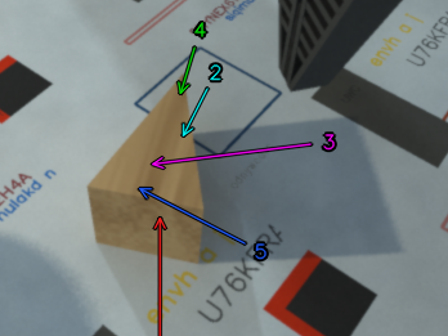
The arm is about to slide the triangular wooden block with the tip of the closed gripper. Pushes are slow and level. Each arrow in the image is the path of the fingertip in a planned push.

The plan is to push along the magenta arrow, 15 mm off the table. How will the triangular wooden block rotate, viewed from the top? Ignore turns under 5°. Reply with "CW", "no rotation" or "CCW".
CCW
